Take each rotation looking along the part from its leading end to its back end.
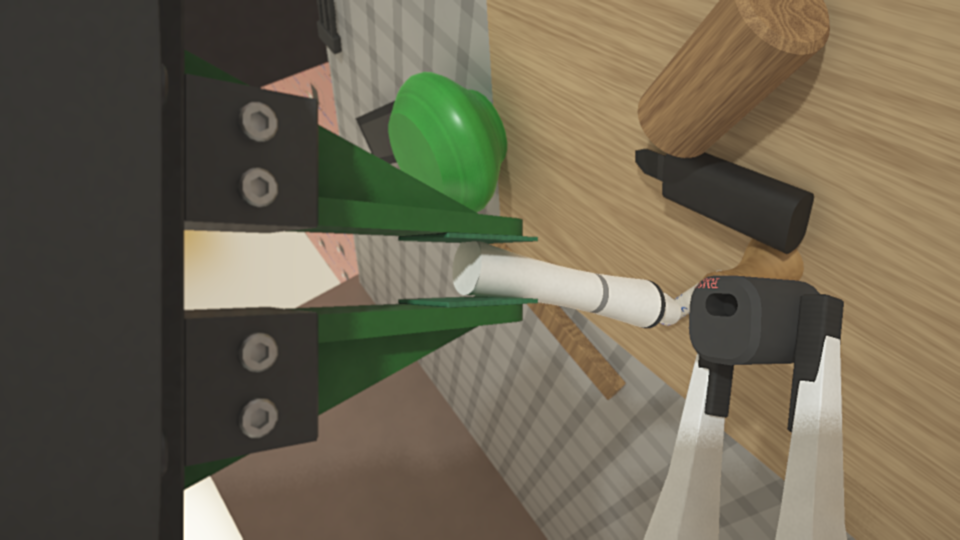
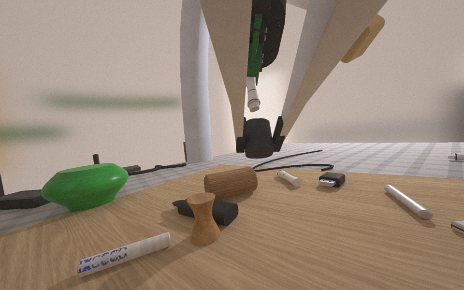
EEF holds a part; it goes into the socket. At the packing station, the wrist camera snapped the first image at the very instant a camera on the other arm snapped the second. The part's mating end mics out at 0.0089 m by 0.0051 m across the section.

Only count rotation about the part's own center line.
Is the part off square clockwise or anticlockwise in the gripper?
anticlockwise
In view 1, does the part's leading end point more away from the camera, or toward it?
away
